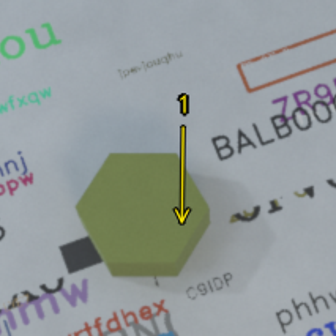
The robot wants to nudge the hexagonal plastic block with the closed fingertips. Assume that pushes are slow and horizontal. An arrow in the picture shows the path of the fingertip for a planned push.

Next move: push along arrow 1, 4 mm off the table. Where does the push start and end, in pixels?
From (183, 126) to (181, 222)

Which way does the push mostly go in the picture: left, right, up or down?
down

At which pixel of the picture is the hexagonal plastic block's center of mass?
(144, 215)

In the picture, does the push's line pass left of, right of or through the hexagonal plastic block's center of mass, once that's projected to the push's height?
Right of it

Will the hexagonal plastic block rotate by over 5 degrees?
Yes.
